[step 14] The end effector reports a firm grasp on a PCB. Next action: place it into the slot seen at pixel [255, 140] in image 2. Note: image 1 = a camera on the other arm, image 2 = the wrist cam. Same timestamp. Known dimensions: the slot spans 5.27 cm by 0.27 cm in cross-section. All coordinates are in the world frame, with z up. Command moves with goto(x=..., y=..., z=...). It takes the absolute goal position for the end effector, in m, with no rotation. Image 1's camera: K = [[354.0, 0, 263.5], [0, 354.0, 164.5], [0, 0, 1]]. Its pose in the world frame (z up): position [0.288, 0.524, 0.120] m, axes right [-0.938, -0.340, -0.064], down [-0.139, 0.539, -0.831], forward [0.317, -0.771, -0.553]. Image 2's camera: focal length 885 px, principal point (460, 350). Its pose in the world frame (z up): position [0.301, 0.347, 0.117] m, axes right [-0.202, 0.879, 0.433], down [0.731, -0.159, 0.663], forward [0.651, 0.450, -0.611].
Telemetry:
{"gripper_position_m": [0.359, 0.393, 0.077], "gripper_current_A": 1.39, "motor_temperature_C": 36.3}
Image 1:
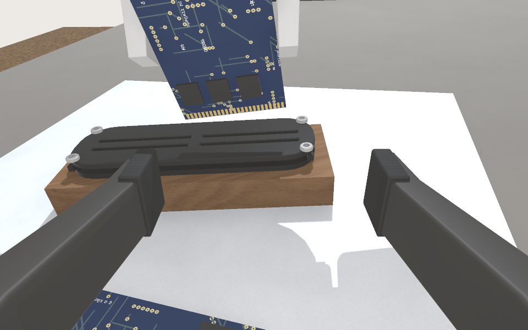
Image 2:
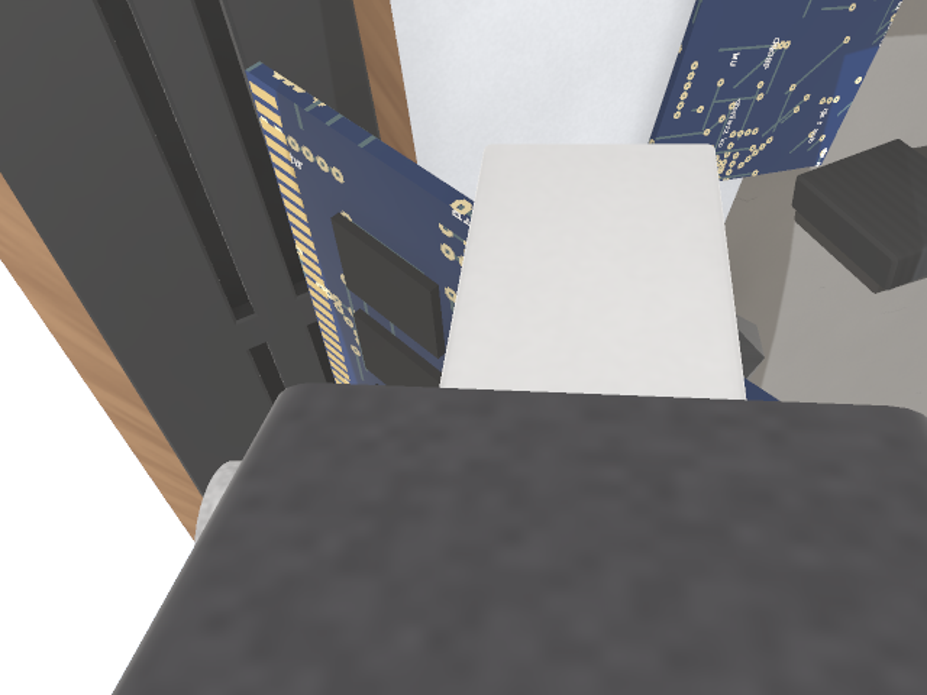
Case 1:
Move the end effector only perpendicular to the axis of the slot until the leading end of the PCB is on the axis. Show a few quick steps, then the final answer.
Now at [0.359, 0.393, 0.077]
Move by [-0.006, -0.001, 0.000]
x: 0.359 - 0.006 = 0.353
y: 0.393 - 0.001 = 0.392
z: 0.077 + 0.000 = 0.077
Answer: goto(x=0.353, y=0.392, z=0.077)
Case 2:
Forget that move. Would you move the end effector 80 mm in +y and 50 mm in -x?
goto(x=0.309, y=0.473, z=0.077)
